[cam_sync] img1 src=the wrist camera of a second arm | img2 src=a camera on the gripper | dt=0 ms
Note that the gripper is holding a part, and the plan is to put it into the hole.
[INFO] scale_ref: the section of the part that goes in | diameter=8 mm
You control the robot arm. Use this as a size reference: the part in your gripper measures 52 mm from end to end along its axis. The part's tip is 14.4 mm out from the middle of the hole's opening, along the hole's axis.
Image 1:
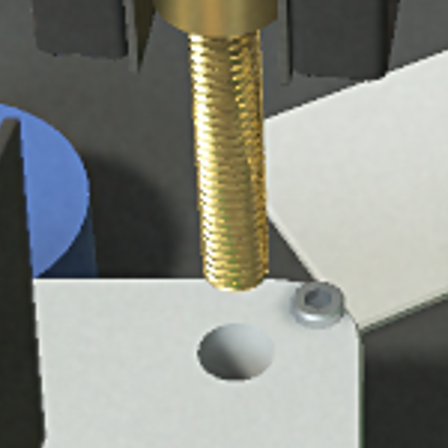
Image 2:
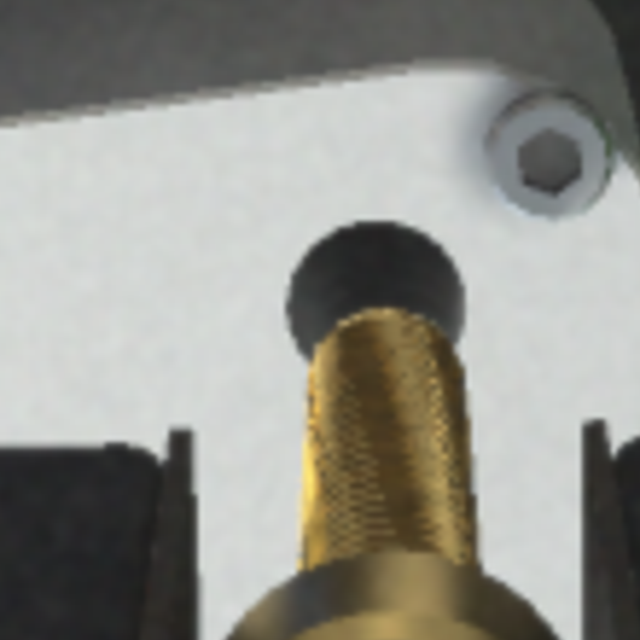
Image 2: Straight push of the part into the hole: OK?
Yes. It's lined up and straight, so push it straight in.
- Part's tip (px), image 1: [236, 270]
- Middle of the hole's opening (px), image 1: [236, 352]
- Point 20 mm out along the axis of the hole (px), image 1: [230, 241]
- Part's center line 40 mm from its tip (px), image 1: [223, 21]
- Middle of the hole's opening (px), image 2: [376, 307]
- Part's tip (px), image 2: [386, 383]
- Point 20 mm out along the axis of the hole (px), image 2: [377, 428]
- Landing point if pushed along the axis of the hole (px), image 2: [384, 298]
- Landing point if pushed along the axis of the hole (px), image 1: [240, 349]
